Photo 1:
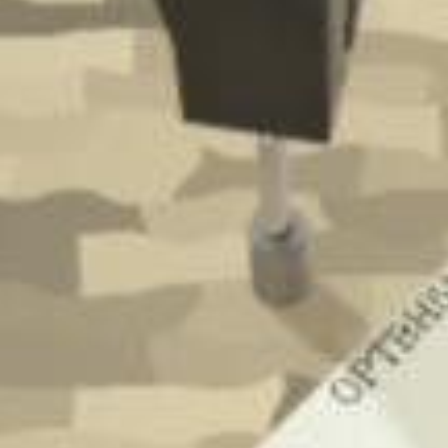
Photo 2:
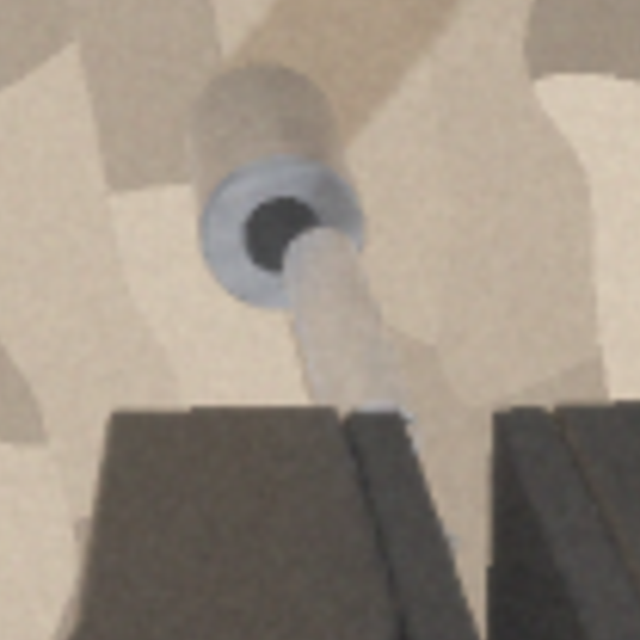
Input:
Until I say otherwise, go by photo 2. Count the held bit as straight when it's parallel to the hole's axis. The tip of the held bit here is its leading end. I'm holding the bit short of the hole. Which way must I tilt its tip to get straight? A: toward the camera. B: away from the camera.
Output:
A

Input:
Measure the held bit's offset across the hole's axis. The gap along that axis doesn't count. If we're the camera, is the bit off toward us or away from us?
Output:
away from us

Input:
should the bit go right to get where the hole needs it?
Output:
no
